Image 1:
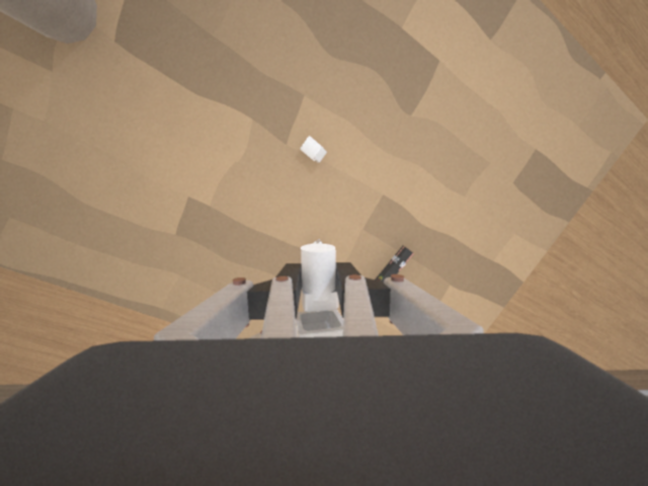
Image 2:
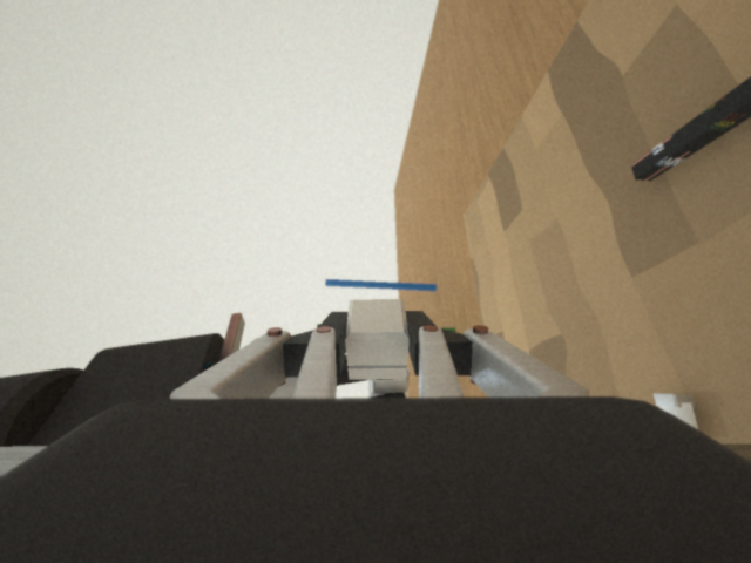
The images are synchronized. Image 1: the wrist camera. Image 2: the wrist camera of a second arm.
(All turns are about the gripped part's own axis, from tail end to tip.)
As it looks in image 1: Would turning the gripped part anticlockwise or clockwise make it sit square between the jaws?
clockwise
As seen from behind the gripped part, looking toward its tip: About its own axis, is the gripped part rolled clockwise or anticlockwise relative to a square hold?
anticlockwise
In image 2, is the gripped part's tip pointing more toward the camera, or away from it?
toward
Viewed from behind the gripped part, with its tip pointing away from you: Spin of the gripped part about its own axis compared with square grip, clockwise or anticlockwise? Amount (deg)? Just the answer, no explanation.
8° anticlockwise
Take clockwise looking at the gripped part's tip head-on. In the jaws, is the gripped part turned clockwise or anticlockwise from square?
clockwise
